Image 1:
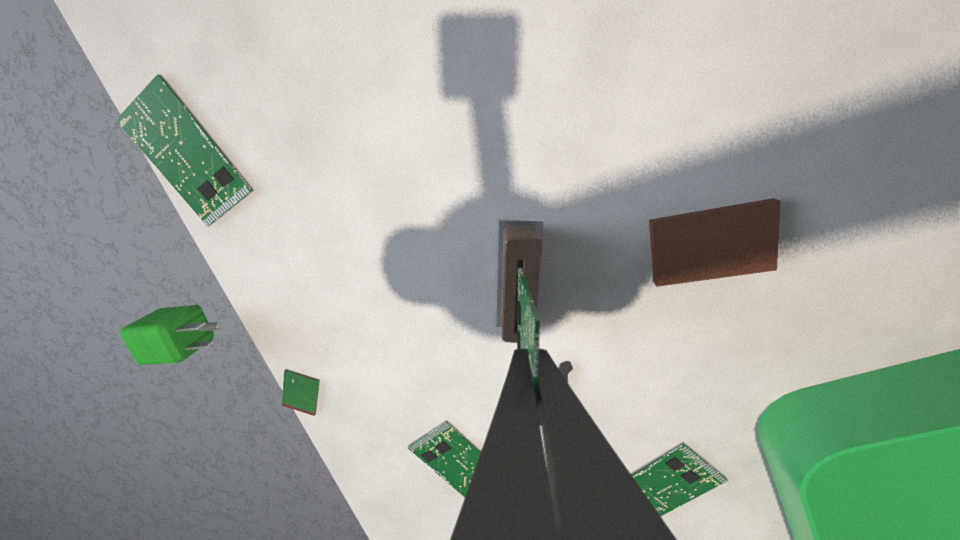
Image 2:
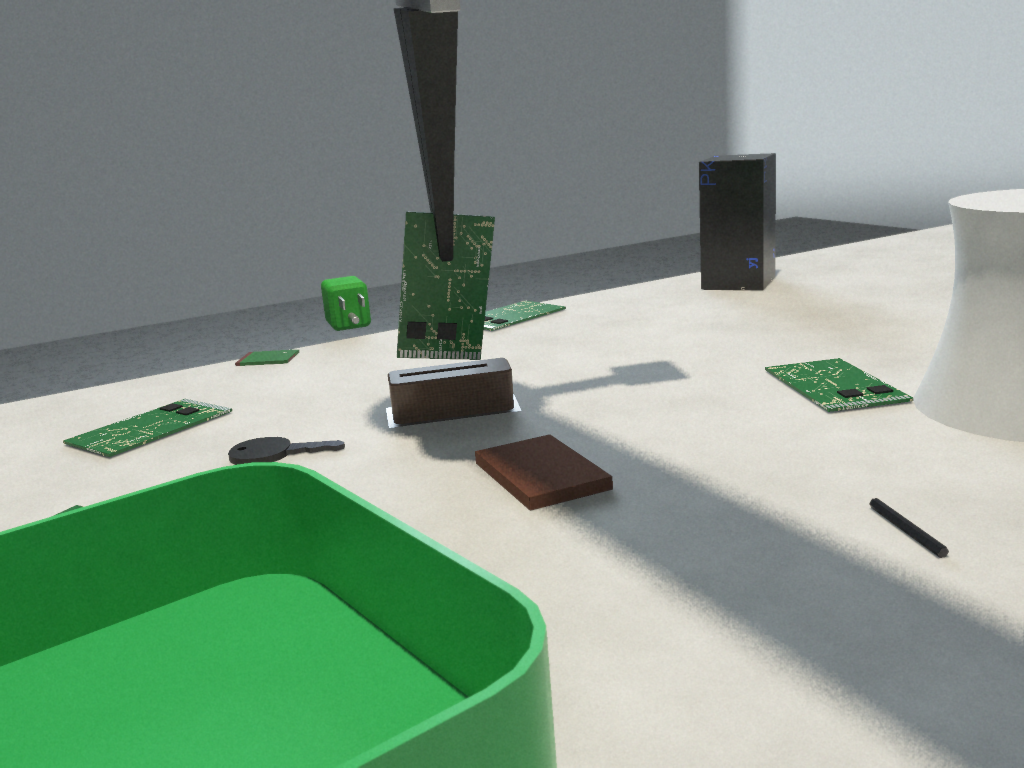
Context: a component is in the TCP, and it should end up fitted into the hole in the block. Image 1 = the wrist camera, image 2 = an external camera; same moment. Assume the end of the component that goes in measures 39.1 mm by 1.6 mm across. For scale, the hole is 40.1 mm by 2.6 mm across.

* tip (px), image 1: (519, 307)
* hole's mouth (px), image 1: (518, 298)
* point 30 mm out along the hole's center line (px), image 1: (523, 331)
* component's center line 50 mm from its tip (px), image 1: (530, 355)
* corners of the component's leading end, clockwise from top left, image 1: (518, 268), (521, 268), (520, 345), (517, 345)
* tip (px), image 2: (438, 358)
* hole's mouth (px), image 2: (443, 370)
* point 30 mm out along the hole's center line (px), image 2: (438, 309)
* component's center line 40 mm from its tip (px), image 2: (445, 274)
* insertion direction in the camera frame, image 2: [0.06, 0.91, 0.40]
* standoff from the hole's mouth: 6 mm
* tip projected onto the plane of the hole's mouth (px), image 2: (440, 370)
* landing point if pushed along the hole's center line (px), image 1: (518, 301)
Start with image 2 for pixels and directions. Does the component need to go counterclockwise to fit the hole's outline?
No
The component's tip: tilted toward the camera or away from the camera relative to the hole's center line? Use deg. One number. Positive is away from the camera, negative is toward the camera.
-1
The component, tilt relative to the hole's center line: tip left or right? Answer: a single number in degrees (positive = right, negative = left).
-9
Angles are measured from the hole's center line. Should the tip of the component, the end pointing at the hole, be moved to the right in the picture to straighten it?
Yes
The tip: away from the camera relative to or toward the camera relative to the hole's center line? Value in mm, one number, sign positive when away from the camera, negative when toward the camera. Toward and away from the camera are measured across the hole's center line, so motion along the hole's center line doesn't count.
0
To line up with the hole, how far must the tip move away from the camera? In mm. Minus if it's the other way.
0
